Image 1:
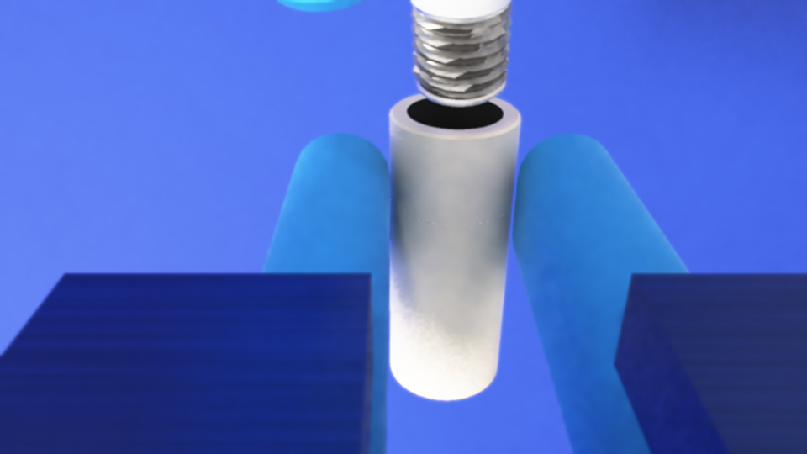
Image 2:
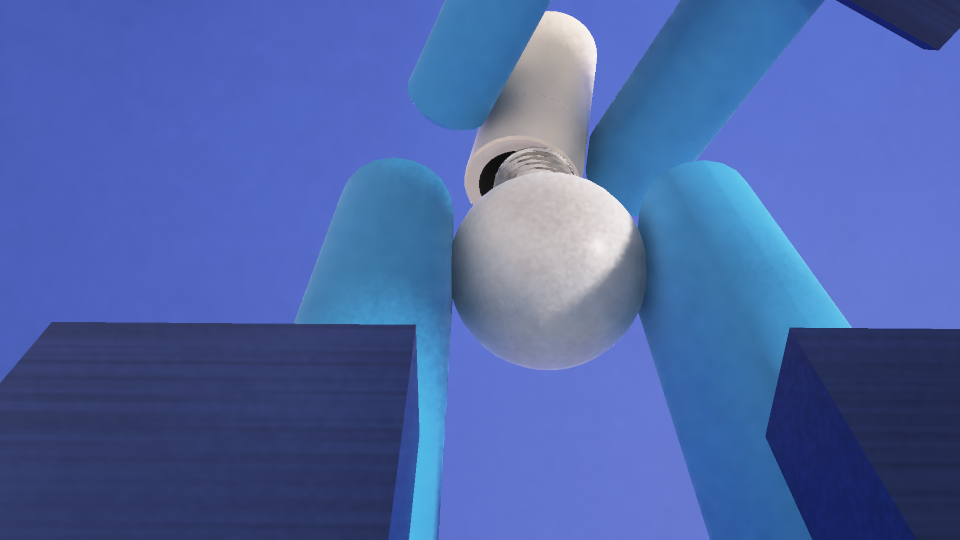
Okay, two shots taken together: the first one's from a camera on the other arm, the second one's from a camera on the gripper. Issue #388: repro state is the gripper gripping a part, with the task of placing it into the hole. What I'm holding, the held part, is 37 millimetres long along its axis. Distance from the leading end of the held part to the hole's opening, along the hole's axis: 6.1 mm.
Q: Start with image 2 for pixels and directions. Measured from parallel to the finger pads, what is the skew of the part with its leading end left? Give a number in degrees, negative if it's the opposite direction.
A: 0
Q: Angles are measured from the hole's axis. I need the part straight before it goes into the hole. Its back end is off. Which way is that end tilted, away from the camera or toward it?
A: Toward the camera.
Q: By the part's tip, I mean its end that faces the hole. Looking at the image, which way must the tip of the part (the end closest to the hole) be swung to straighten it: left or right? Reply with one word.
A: right
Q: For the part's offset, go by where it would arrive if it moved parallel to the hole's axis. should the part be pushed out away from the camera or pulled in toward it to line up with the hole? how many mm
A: pushed out away from the camera, 5.5 mm
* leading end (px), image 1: [460, 81]
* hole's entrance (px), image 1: [454, 111]
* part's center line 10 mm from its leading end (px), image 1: [461, 8]
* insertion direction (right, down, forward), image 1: [-0.01, 0.87, 0.50]
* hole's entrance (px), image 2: [521, 187]
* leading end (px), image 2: [534, 183]
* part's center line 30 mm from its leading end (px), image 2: [549, 287]
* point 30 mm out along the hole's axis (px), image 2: [493, 322]
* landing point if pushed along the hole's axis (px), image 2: [539, 160]
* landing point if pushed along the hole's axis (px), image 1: [458, 127]
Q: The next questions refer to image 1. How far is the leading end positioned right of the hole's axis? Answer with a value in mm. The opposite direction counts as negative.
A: 0.5
